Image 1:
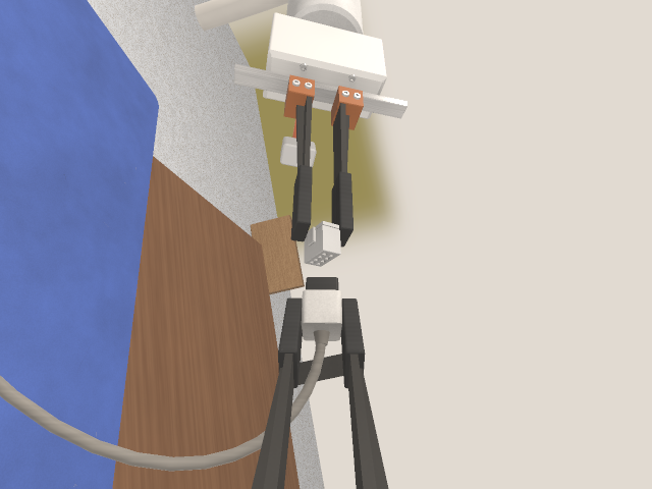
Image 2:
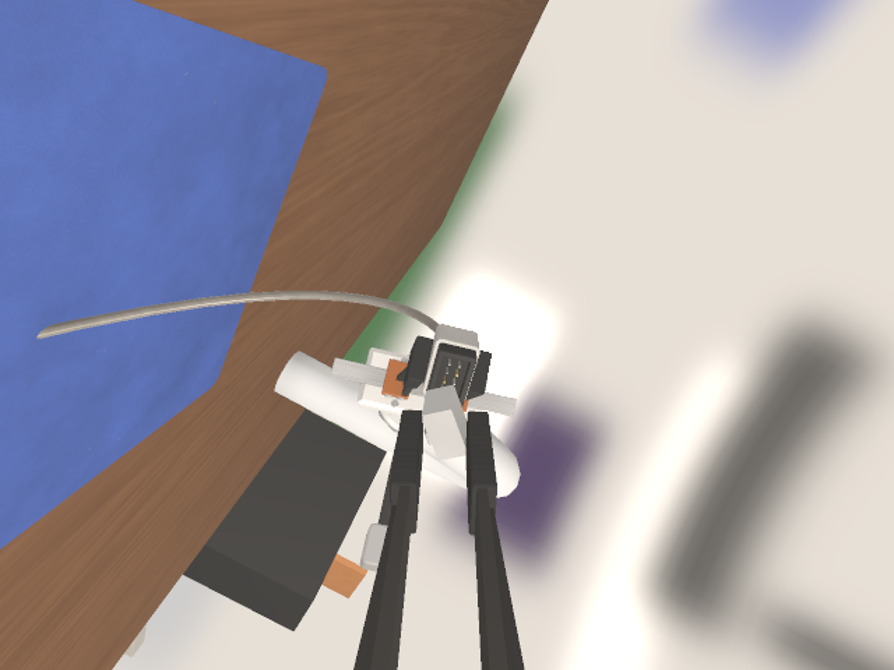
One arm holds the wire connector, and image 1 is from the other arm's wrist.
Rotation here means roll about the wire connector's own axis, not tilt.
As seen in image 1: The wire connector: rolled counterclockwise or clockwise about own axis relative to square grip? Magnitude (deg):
clockwise, 18°
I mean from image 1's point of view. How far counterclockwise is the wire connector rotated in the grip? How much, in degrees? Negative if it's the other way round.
-18
